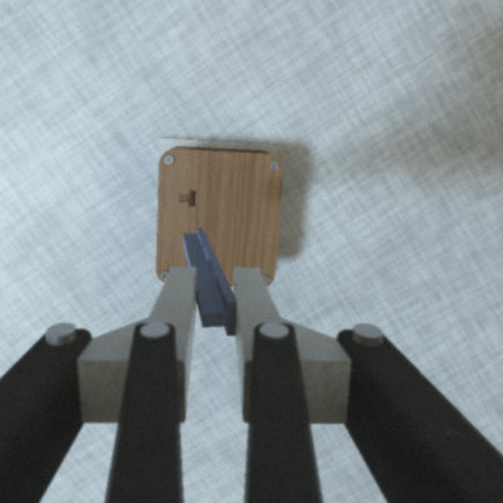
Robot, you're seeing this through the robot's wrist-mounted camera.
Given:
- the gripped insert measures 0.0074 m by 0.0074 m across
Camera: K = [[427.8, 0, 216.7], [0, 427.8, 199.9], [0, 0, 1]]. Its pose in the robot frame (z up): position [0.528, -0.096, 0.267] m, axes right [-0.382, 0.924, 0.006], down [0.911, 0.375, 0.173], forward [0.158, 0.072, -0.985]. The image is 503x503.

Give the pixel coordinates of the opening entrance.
[187, 198]
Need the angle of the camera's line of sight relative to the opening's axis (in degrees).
10°
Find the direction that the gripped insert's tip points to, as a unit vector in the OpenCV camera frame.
[-0.13, -0.15, 0.98]
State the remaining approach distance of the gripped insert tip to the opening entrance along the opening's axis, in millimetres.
Unclear from nearly end-on: about 49 to 73 mm. A look from the side would settle it.
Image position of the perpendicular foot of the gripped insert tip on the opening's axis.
[175, 229]
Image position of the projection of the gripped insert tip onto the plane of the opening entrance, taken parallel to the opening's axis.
[199, 204]
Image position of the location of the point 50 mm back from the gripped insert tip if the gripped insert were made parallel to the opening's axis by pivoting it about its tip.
[182, 286]
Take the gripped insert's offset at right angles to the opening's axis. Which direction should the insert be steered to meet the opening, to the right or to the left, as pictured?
It should be steered to the left.
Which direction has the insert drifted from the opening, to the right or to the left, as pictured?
It has drifted to the right.
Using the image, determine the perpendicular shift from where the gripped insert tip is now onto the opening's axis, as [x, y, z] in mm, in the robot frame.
[-0.5, -7.0, 0.0]
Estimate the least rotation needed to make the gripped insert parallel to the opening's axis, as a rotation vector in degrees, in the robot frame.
[6, 4, 0]
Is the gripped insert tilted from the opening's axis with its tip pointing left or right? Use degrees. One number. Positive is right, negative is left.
-7
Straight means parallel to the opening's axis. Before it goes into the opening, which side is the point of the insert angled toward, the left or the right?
It's angled toward the left.
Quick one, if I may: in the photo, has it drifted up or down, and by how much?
Down, 3.1 mm
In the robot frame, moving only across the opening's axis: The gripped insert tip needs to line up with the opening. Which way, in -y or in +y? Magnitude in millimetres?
-y, 7.0 mm
